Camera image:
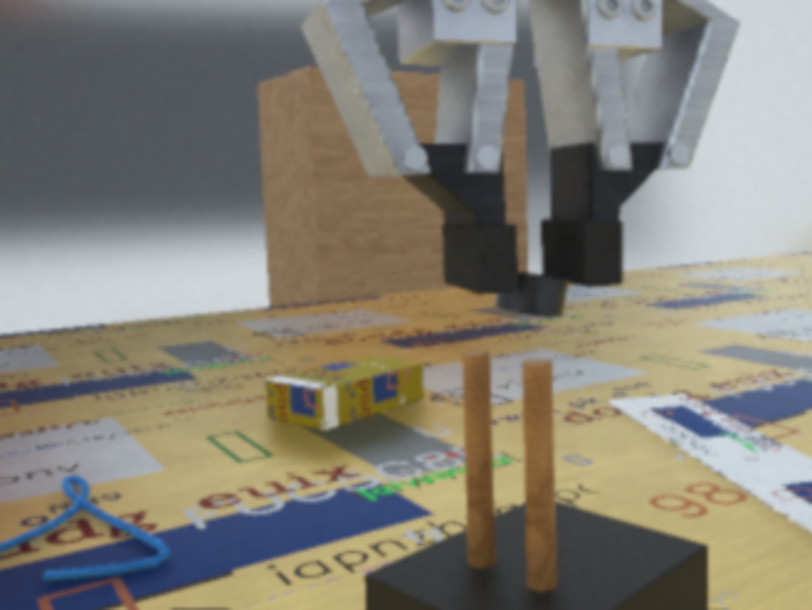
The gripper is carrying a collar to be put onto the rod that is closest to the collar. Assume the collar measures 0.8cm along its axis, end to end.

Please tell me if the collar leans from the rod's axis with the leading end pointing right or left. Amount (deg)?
9.5° left

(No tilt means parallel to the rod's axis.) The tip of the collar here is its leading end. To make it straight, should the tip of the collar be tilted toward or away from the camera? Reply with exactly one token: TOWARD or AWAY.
AWAY

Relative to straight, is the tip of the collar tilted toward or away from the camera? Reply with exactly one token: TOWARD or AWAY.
TOWARD

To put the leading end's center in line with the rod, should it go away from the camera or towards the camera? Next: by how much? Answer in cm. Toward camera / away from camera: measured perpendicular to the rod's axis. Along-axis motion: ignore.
Hard to tell from this view: probably between 1.1 cm towards and 0.1 cm away. I'd look again from closer, or from another side.

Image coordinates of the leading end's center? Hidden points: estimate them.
(528, 311)

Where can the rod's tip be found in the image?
(537, 362)

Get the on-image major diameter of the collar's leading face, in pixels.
70

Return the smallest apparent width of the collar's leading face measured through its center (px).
6

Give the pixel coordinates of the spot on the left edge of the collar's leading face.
(494, 306)

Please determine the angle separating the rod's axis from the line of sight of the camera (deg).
78.4

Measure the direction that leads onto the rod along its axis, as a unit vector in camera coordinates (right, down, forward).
[0.03, 1.00, 0.09]

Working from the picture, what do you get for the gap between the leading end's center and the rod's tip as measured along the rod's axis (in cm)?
1.1

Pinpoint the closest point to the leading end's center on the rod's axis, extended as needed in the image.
(536, 314)

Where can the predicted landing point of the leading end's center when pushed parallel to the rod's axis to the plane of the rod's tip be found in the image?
(529, 358)

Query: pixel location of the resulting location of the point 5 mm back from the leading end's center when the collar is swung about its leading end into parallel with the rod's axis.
(528, 289)
